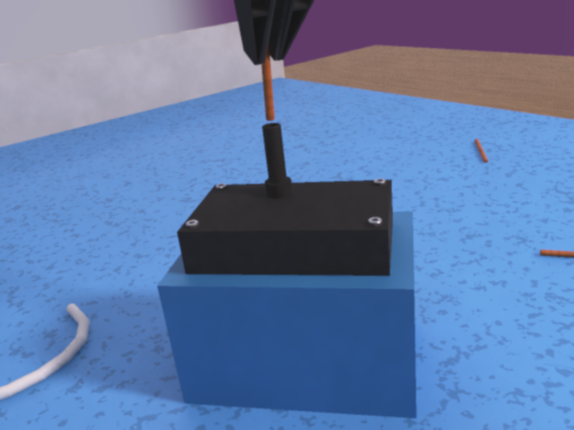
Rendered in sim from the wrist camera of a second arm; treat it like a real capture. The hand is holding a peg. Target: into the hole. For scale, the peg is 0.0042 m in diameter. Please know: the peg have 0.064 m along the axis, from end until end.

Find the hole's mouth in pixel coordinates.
(271, 125)
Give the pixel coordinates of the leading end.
(270, 120)
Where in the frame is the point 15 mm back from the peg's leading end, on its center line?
(267, 87)
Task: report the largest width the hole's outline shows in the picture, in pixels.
12
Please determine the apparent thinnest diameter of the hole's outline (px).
3
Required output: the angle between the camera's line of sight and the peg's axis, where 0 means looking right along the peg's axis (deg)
76
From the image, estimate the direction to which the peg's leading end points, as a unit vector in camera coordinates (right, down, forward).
[0.07, 0.91, 0.40]
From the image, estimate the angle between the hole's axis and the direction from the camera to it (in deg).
75
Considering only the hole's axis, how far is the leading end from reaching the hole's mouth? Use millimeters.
2.3 mm
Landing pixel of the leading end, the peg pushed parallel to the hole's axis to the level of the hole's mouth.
(270, 124)
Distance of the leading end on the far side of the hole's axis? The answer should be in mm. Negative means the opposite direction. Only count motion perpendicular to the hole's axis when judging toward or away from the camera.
0.3
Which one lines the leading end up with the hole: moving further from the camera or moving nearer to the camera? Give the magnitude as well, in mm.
0.3 mm nearer
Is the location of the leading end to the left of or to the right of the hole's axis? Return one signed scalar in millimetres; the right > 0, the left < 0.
-0.1
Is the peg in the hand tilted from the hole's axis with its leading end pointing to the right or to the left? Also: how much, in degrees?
2° left
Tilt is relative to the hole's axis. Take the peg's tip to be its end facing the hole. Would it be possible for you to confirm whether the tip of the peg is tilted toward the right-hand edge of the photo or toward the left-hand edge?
It is tilted toward the left-hand edge.
